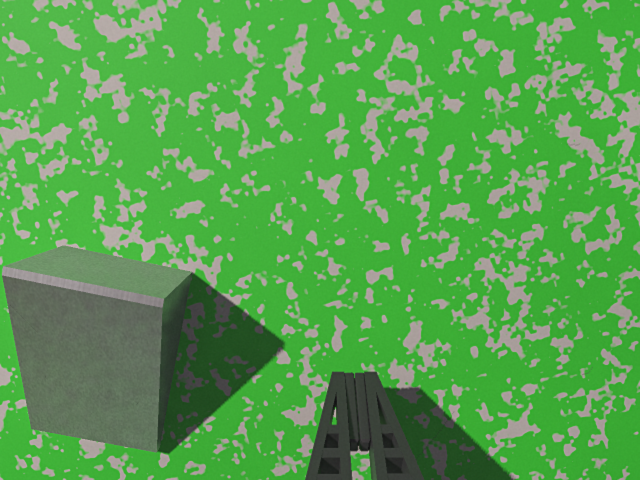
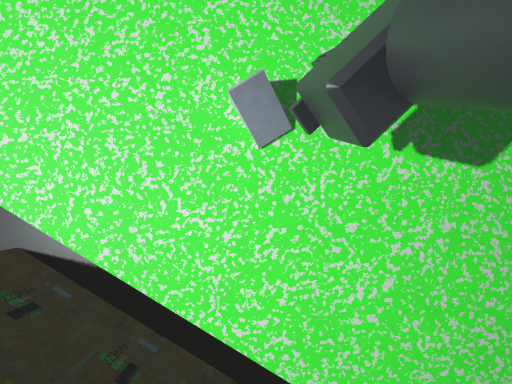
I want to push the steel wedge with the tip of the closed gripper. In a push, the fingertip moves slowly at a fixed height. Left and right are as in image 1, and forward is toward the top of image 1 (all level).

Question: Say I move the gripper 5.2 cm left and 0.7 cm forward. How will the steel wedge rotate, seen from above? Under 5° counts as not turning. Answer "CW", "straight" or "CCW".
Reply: straight

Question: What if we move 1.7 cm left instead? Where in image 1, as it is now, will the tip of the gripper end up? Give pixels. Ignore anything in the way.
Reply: (285, 377)
